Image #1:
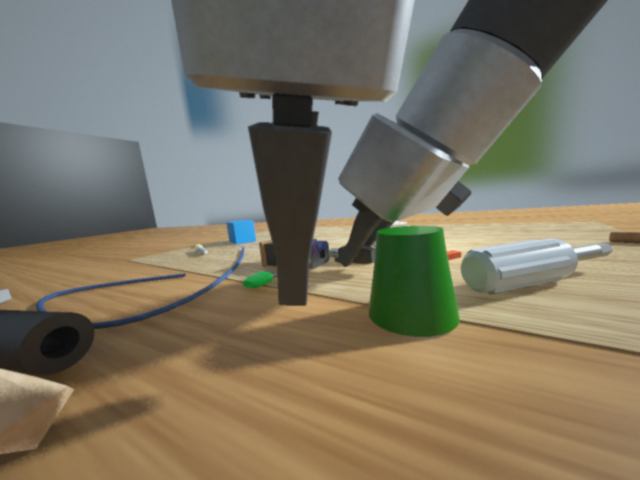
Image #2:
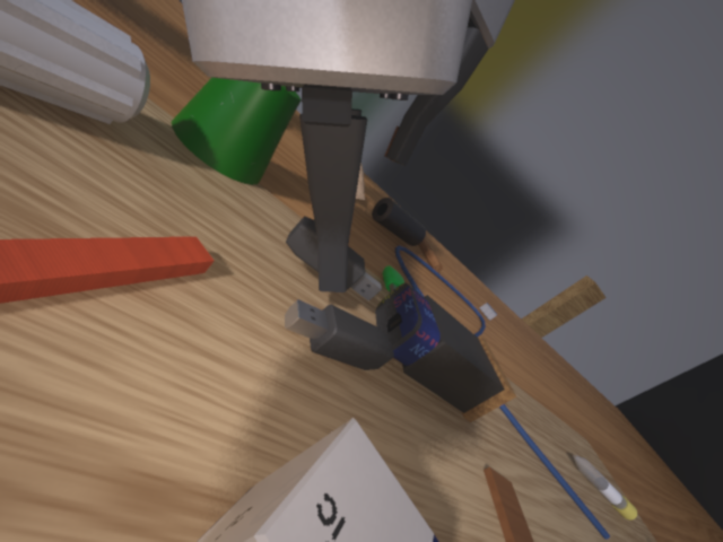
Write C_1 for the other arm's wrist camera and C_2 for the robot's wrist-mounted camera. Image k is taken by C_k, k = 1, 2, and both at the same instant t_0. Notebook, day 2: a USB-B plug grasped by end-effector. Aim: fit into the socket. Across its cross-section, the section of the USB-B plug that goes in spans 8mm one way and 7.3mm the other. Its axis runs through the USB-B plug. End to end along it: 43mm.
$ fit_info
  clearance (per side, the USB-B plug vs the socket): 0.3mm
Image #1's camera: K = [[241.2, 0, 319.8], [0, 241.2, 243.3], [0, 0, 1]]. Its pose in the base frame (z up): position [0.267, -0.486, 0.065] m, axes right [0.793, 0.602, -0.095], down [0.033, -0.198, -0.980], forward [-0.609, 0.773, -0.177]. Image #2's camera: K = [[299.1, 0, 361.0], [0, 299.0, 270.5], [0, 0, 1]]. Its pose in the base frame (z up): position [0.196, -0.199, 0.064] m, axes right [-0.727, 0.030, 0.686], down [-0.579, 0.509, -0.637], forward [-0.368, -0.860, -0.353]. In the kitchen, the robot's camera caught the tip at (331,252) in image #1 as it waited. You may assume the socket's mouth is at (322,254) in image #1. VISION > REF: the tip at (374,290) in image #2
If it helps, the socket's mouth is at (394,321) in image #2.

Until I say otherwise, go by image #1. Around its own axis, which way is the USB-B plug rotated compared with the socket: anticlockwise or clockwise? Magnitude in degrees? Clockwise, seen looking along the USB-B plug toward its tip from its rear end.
0°
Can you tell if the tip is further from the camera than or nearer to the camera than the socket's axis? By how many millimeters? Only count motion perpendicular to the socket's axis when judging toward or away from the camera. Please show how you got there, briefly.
Image #1: tip at (331,252), socket at (322,254)
Image #2: tip at (374,290), socket at (394,321)
Let g be the gap along the axis, d the offset away from image #1's camera, and s the offset downward in image #1
s ≈ -1.8 mm
In image #1 it looks 8.0 mm out along the axis: 0.8 g + 0.6 d = 8.0
In image #2 it looks 14.6 mm out along the axis: 0.84 g - 0.4 d + 0.36 s = 14.6
Solving: g = 15.0 mm, d = -6.6 mm
Answer: 6.6 mm nearer
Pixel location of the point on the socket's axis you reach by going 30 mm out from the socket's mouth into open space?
(348,256)
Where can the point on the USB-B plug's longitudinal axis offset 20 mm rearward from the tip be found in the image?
(349,254)
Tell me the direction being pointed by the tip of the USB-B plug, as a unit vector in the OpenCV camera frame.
[-0.79, -0.03, 0.61]
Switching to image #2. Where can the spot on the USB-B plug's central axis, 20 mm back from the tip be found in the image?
(340,264)
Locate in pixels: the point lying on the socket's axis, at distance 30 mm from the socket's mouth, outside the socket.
(343,283)
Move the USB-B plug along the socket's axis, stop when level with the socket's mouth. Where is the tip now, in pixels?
(398,309)
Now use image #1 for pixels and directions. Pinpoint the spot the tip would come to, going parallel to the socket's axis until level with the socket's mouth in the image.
(318,252)
